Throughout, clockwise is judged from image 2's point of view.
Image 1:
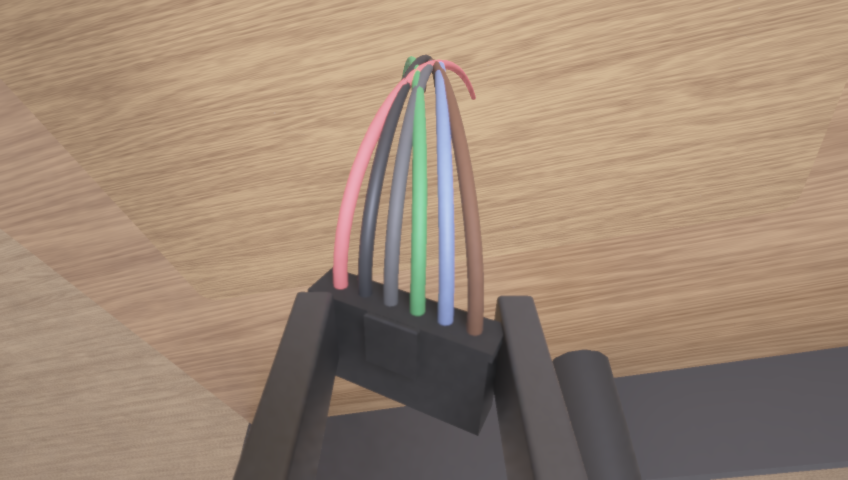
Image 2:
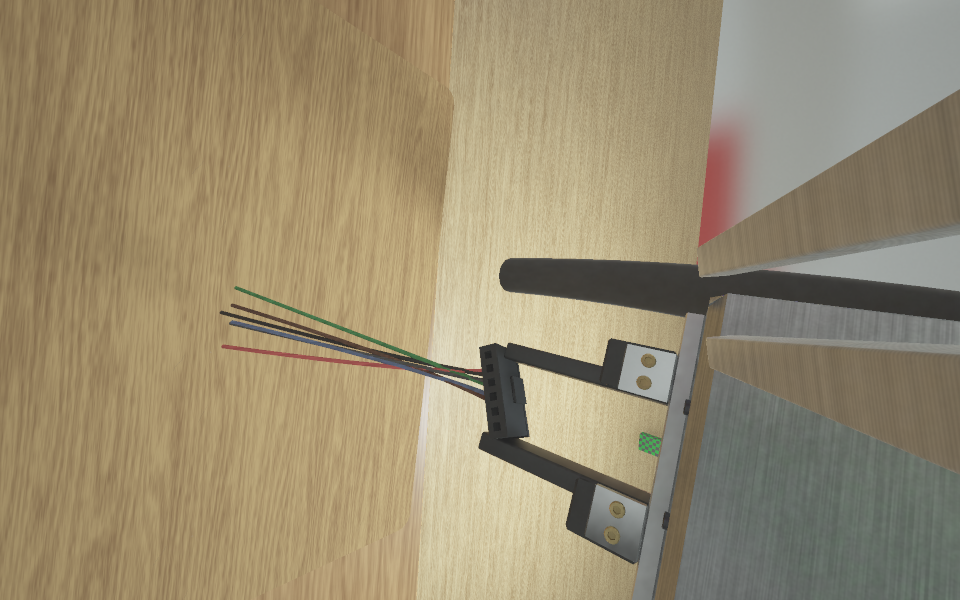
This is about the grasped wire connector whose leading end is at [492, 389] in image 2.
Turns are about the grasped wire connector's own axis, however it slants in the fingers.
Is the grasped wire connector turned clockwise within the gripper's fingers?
no
